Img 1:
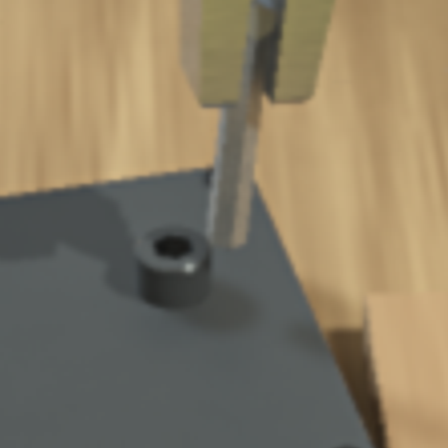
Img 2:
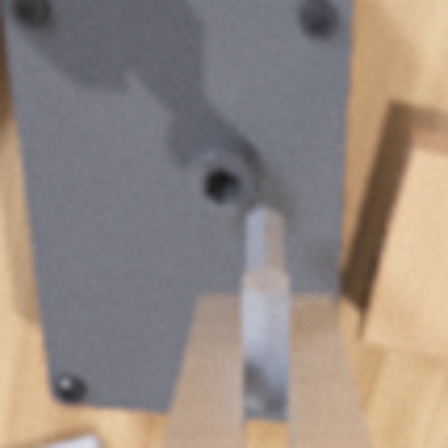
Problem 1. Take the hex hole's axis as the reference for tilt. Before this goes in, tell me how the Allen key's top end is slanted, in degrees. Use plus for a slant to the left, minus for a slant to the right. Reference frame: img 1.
-6.0°
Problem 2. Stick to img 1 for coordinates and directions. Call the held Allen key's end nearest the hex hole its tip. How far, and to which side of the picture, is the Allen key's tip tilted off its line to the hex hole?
6.0° to the left
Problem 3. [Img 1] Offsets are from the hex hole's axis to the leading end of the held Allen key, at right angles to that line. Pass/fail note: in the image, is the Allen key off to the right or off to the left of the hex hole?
Off to the right
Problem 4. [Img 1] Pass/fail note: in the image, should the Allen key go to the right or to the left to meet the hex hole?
To the left
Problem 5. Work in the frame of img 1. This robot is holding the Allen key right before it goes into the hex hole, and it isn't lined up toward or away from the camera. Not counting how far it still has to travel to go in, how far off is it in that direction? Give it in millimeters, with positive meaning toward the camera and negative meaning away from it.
+3 mm
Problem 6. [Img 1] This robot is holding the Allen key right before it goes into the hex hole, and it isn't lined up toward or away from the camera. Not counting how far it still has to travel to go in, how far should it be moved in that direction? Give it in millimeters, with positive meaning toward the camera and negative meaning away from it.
-3 mm
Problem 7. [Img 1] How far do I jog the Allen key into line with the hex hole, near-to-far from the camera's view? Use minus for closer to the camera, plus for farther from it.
+3 mm
